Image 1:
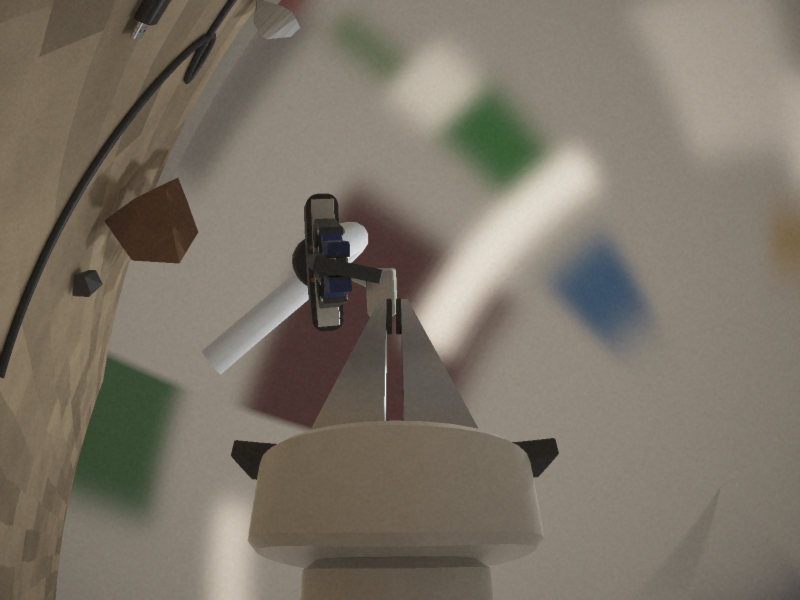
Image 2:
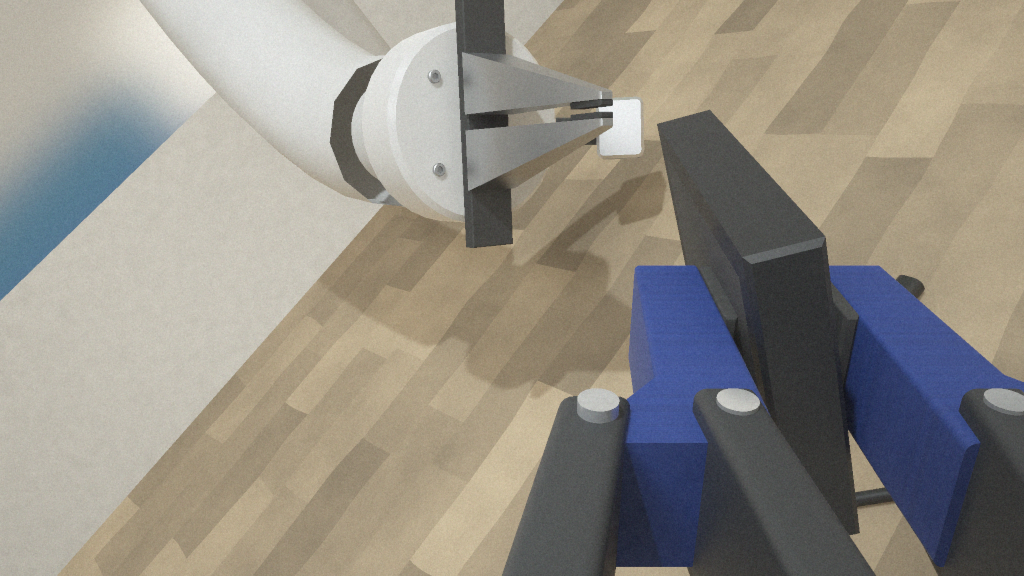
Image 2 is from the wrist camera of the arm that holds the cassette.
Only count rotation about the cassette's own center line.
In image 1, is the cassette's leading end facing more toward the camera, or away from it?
Toward

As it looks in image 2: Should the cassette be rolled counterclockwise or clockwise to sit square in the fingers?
Clockwise

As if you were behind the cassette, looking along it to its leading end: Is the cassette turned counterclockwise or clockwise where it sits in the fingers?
Counterclockwise

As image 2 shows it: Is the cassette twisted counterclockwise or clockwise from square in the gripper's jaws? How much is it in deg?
Counterclockwise, 15 degrees

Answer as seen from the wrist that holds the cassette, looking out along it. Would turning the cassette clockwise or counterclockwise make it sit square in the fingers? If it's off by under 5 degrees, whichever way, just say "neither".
Clockwise
